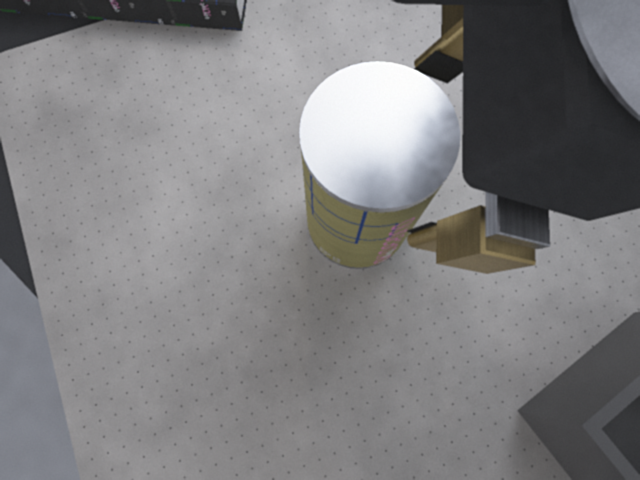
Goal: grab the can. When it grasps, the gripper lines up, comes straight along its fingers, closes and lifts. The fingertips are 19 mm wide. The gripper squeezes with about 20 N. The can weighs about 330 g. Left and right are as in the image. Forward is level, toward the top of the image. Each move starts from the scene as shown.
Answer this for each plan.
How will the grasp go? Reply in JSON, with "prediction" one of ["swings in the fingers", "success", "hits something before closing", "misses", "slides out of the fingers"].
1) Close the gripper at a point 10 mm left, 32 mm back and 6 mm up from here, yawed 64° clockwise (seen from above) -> {"prediction": "slides out of the fingers"}
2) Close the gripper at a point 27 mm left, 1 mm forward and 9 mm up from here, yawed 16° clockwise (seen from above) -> {"prediction": "success"}
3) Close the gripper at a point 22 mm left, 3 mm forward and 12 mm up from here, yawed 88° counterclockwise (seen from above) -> {"prediction": "success"}
